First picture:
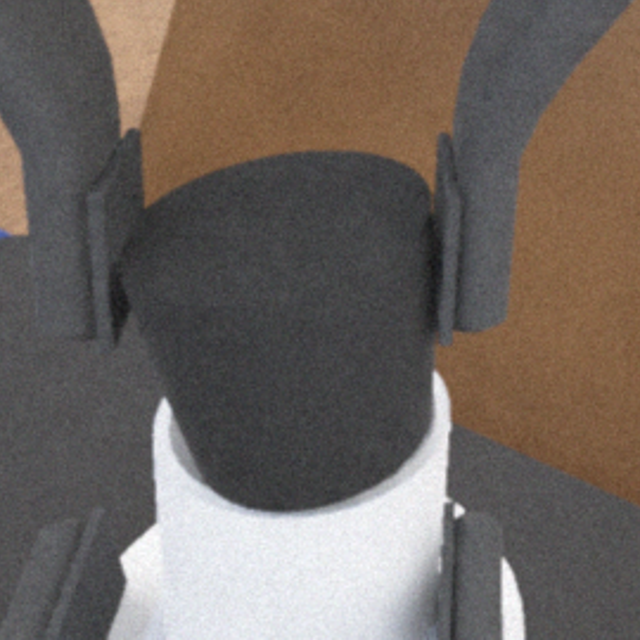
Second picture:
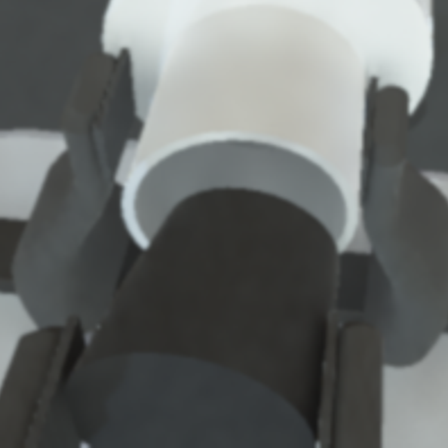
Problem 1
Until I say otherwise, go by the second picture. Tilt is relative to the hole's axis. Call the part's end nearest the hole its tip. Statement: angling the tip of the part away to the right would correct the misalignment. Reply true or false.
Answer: false
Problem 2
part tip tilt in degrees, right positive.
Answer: 9
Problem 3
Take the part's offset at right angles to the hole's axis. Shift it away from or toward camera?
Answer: Toward
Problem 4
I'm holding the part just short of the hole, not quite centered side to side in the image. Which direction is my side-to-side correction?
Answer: Leftward.
